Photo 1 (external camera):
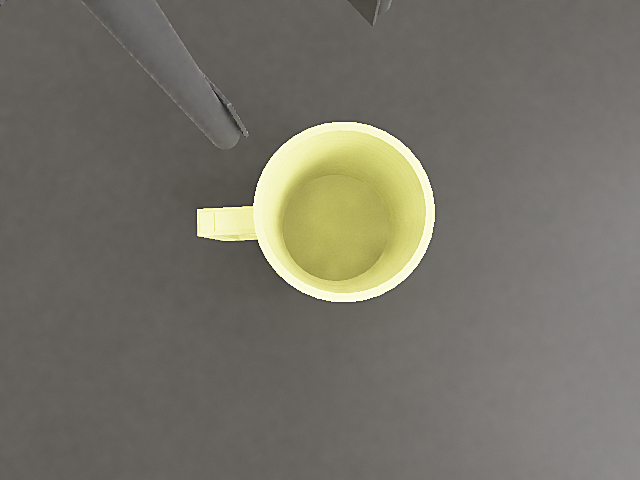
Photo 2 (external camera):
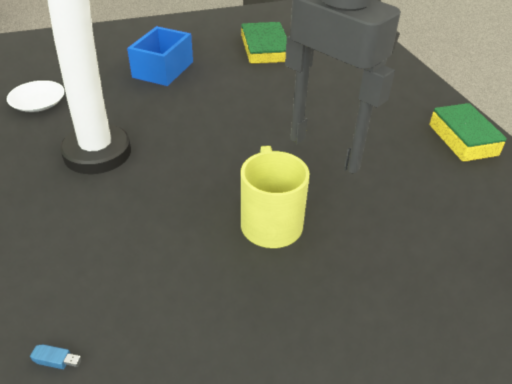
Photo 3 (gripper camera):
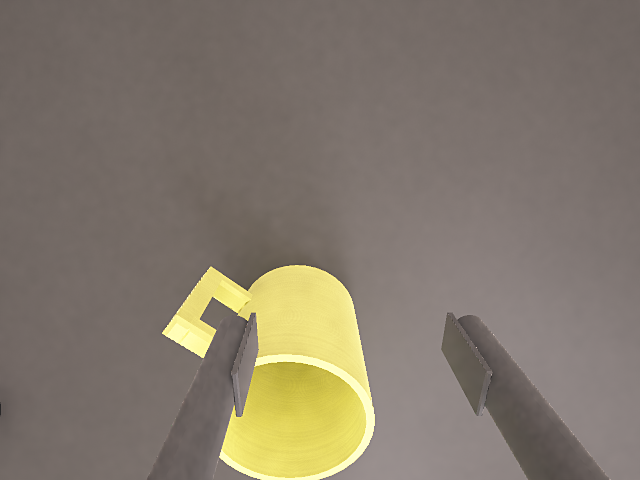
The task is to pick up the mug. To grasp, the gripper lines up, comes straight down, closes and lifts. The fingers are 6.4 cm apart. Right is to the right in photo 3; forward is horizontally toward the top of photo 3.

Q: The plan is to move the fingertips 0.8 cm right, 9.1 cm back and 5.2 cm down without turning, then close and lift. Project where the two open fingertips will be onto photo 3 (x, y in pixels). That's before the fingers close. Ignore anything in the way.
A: (296, 407) and (404, 407)

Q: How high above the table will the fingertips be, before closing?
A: 3.7 cm

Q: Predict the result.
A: A finger hits the mug on the way in.
